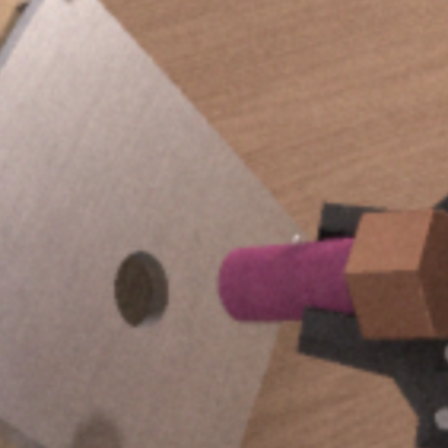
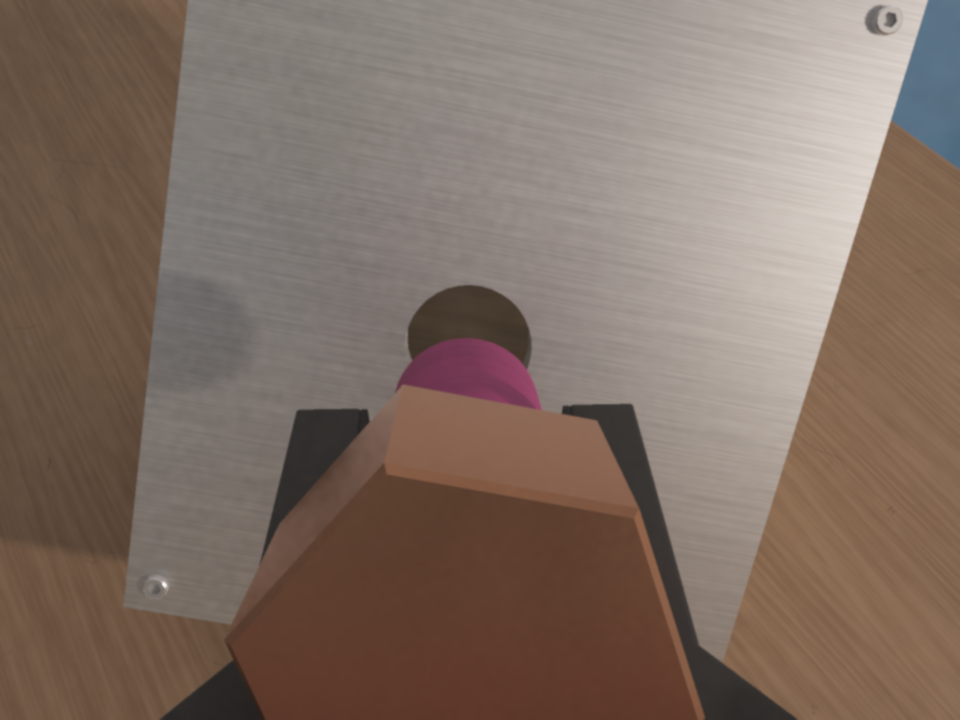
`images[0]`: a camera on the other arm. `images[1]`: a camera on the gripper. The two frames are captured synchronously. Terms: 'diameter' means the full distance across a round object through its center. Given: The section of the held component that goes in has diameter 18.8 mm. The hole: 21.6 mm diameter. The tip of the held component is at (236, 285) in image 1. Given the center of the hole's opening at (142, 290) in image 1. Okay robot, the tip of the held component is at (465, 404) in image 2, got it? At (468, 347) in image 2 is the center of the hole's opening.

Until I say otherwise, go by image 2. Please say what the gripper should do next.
It's lined up and straight, so slide it straight in.
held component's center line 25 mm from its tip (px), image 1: (318, 280)
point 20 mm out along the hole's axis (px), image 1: (197, 286)
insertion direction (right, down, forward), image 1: [-0.79, -0.02, 0.62]
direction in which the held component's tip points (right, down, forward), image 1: [-0.78, -0.02, 0.62]
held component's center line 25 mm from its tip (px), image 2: (466, 477)
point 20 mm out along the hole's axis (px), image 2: (469, 380)
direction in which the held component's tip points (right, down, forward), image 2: [-0.02, -0.25, 0.97]
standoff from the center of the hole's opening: 34 mm
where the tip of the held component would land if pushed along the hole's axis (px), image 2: (464, 343)
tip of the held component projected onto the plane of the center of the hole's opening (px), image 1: (140, 291)
